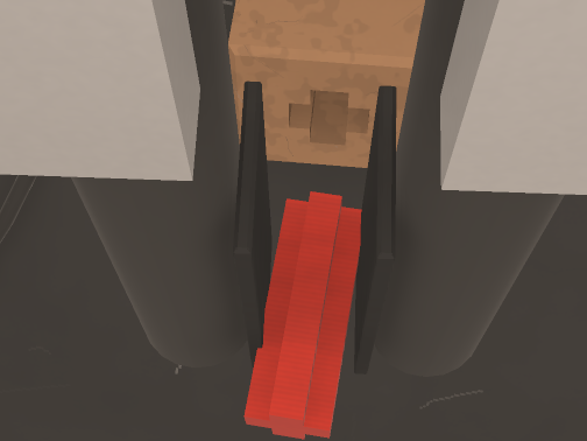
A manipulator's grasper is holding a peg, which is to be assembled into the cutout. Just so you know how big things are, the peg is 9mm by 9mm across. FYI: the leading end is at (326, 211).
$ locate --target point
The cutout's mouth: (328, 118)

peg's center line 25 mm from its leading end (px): (287, 426)
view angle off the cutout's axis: 50°
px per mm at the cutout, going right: 7.8
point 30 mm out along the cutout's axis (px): (306, 324)
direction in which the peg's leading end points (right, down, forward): [0.17, -0.92, 0.35]
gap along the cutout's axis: 18.4 mm
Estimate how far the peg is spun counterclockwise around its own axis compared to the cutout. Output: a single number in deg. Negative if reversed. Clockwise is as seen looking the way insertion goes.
0
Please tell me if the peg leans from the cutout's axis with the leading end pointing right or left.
right
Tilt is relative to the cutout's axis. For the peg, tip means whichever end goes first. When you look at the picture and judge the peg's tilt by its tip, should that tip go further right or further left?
The tip should go further left.
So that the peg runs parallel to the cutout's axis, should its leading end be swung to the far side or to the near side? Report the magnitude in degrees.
far side, 10°
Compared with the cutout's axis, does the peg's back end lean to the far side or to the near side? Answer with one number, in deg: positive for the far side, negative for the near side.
10
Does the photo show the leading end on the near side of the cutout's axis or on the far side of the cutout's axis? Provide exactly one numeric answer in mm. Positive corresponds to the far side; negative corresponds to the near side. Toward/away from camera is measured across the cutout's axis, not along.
-5.8
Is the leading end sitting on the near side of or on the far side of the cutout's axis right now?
near side
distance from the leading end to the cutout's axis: 5.9 mm
